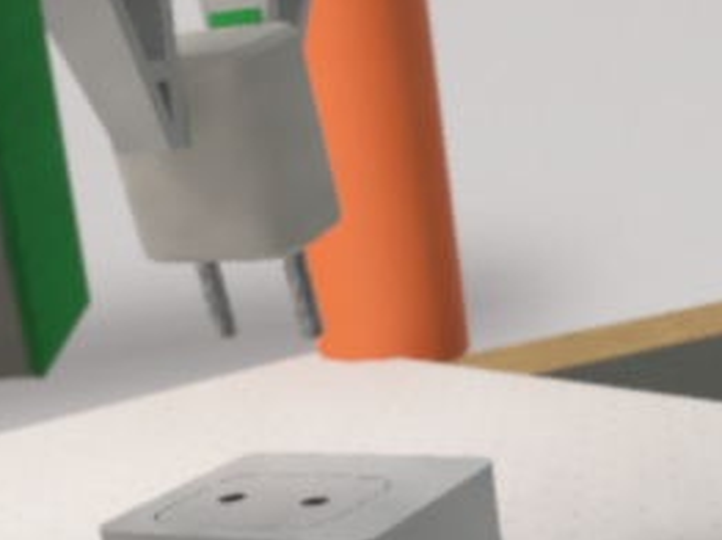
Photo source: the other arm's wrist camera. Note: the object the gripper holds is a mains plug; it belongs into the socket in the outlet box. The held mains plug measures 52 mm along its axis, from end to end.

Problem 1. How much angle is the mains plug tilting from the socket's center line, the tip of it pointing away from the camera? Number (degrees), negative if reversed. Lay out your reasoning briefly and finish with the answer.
If it were straight, the mains plug would be seen about 80° from end-on
It's seen about 71° from end-on
Its upper end leans 80 - 71 = 9° towards the camera, so its tip points away from the camera
Final answer: 9

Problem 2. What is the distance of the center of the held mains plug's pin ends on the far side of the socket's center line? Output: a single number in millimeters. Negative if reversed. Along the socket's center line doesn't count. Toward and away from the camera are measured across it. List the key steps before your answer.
Tip at (269, 335), socket at (272, 499)
Gap along the axis ≈ 31.1 mm
Pushed straight in, it lands at (296, 498)
Its miss has a component of 2.2 px towards the camera
Scale that way ≈ 1.43 px/mm
Offset = 2.2 / 1.43 = 1.5 mm
Final answer: -1.5

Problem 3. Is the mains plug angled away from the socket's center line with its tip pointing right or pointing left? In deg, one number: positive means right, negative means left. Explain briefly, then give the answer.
Tip at (269, 335)
50 mm back along its center line: (195, 57)
If it were straight, that would be at (223, 48)
The difference has a component of 29.0 px left
At about 5.98 px/mm, that's 29.0 / 5.98 = 4.8 mm
Its upper end leans asin(4.8 / 50) = 6° that way, so its tip points right
Final answer: 6
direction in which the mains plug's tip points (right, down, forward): [0.17, 0.86, 0.48]
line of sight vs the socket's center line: 74 deg
